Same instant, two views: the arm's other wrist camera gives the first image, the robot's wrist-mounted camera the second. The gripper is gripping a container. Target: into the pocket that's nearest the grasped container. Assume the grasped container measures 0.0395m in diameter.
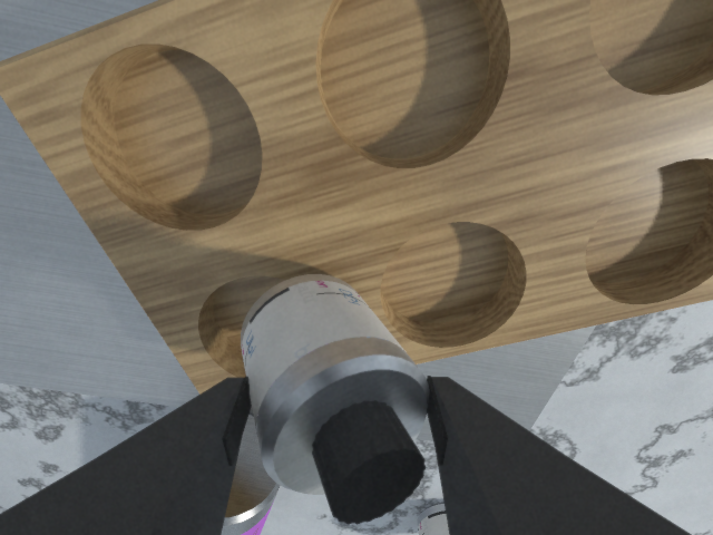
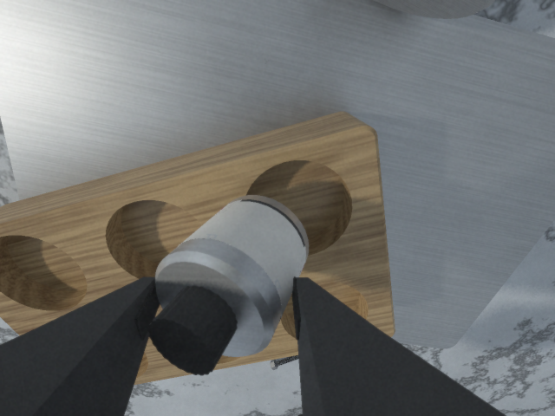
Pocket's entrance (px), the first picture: (266, 335)
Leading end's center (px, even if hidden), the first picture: (305, 328)
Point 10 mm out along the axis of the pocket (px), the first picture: (260, 355)
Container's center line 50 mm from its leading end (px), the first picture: (371, 468)
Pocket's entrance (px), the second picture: (297, 213)
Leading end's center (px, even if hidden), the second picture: (263, 237)
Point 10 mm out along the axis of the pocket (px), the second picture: (299, 225)
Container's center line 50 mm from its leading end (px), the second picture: (190, 335)
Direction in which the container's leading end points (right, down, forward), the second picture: [0.36, -0.44, 0.83]
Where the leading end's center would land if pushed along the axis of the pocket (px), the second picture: (263, 228)
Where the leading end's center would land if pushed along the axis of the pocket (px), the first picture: (307, 316)

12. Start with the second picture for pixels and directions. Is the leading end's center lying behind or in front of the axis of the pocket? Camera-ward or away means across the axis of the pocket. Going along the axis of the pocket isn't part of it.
Behind

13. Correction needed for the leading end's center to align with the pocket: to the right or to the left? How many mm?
Right, 14.9 mm

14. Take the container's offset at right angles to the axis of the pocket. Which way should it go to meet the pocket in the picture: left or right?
Right

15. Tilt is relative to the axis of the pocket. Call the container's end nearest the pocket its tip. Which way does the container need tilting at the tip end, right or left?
Left

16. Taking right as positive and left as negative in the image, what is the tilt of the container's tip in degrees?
22°

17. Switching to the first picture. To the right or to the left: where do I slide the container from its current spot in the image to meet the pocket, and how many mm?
To the left, 11.4 mm

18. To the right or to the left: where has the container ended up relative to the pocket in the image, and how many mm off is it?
To the right, 11.4 mm
